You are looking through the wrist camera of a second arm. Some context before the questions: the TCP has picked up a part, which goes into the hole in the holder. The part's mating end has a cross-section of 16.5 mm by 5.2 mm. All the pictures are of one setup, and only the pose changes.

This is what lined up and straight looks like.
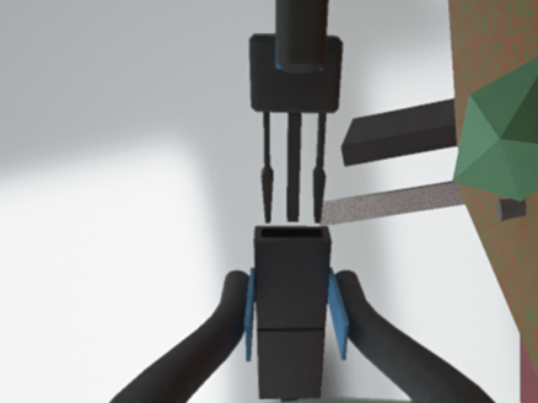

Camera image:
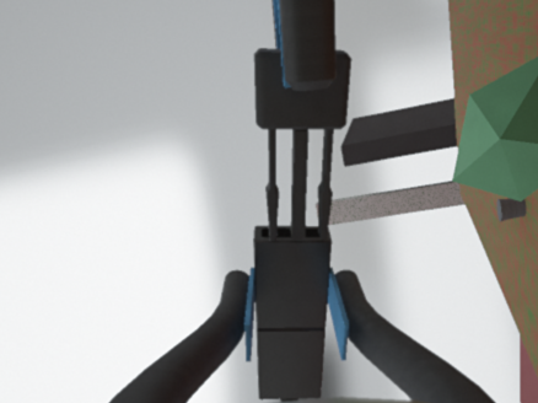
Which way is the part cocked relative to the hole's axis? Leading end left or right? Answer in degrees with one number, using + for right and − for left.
0
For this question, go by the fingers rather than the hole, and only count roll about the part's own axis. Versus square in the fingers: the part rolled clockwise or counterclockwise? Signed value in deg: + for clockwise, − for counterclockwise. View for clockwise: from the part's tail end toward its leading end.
1

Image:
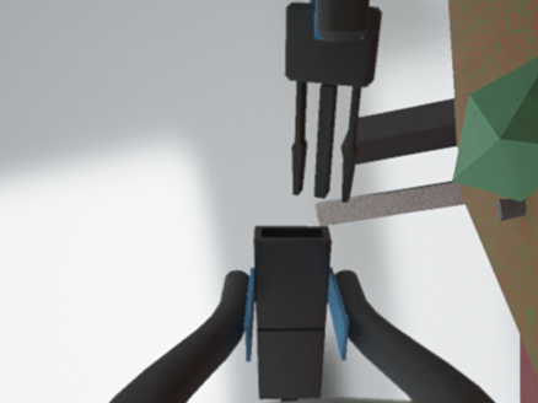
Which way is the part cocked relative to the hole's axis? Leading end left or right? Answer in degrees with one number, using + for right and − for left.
-1

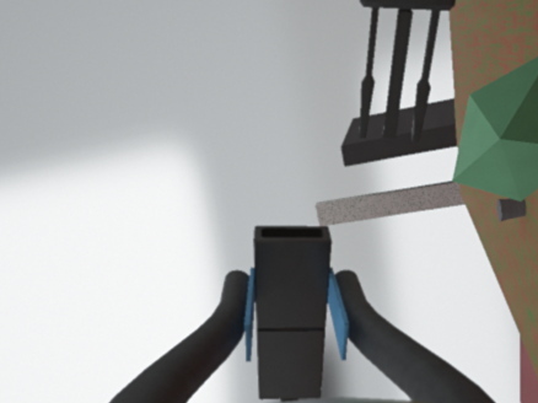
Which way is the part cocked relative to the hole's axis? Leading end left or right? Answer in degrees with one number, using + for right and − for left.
0

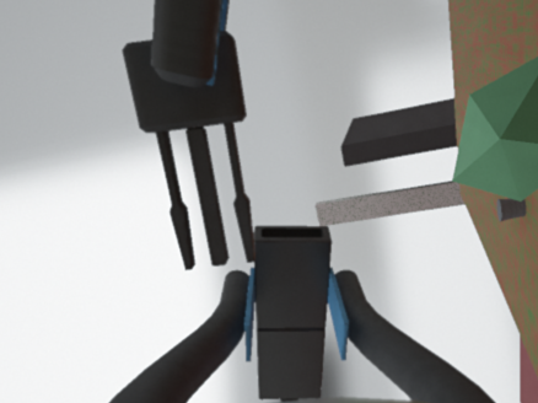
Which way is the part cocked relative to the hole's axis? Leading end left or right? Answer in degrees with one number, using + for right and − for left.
7
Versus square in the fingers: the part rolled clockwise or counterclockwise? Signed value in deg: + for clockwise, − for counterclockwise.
-1

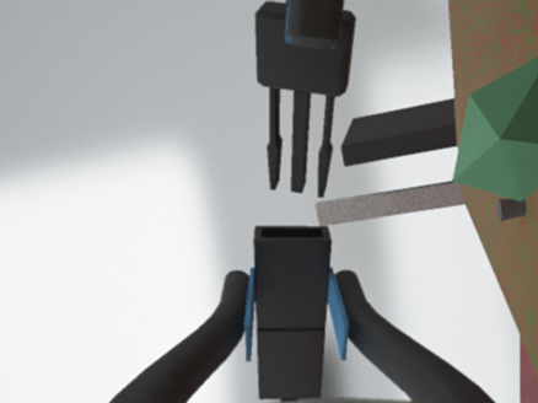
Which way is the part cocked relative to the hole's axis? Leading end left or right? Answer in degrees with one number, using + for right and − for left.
-1

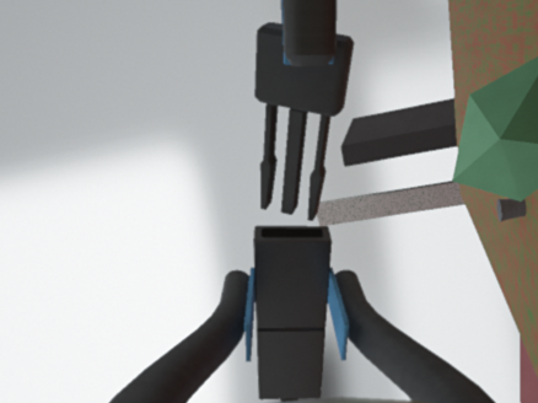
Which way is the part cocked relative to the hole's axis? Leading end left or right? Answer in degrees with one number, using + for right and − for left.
-4
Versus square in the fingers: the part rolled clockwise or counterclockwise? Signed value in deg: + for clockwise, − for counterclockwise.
18

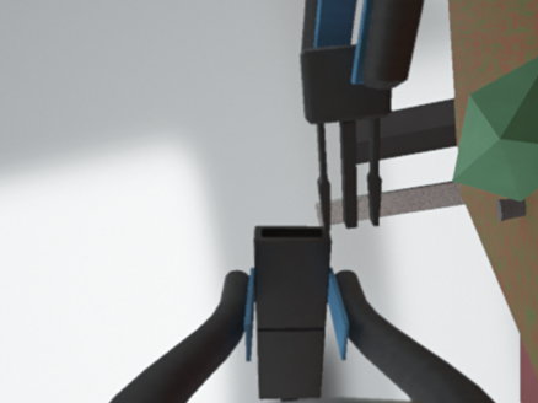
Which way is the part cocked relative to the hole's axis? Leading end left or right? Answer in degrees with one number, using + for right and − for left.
6
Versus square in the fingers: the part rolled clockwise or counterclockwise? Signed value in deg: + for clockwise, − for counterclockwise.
28
